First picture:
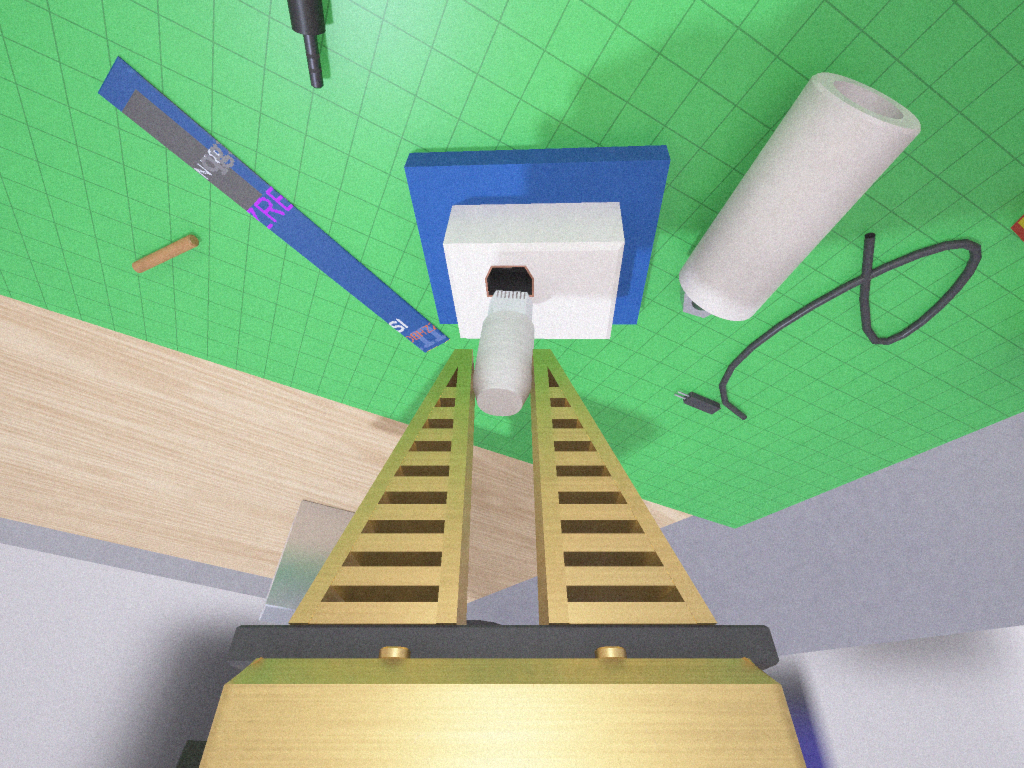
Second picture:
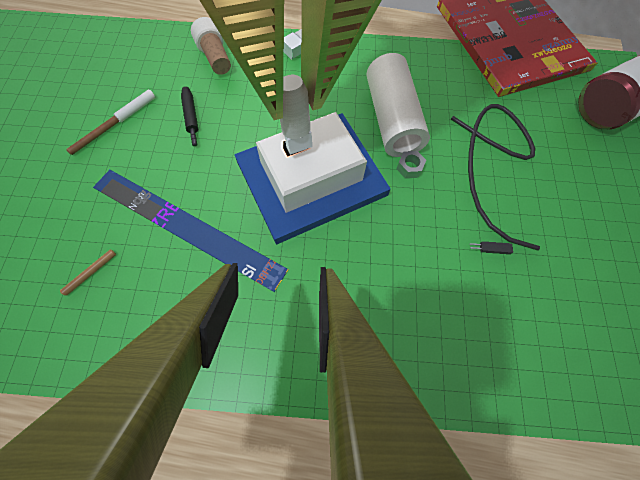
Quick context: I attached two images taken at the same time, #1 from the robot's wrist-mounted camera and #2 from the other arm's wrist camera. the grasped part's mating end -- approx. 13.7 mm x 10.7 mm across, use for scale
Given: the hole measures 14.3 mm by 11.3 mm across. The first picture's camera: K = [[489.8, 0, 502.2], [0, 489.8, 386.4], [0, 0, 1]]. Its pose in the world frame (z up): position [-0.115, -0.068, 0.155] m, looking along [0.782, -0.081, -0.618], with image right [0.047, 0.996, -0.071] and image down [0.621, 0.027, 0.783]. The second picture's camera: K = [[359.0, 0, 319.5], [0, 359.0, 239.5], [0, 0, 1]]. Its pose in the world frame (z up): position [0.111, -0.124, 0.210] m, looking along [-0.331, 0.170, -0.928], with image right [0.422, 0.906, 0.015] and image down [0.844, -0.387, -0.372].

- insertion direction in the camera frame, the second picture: [-0.02, 0.37, 0.93]

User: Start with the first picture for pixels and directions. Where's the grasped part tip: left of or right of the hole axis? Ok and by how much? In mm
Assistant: right, 1.3 mm

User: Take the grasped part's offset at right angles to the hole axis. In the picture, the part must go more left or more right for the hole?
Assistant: More left
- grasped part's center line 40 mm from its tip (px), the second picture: (290, 86)
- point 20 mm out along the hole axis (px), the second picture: (292, 122)
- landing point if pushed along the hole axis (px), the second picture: (298, 150)

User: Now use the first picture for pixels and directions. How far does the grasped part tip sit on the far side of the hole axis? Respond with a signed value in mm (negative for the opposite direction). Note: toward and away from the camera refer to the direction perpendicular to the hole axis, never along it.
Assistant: 4.3

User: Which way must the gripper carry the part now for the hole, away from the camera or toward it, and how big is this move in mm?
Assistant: Toward the camera, 4.3 mm.
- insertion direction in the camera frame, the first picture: [0.07, -0.78, 0.62]
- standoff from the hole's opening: 6.0 mm
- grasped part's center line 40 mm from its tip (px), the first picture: (500, 396)
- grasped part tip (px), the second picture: (298, 144)
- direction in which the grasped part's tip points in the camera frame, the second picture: [0.03, 0.45, 0.89]
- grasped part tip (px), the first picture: (511, 304)
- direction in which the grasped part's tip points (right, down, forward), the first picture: [0.08, -0.72, 0.69]

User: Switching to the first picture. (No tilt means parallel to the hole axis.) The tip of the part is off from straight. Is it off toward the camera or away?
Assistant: away

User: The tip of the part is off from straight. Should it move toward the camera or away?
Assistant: toward
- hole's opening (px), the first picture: (509, 281)
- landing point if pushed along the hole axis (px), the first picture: (512, 292)
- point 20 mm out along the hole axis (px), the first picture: (505, 325)
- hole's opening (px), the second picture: (294, 145)
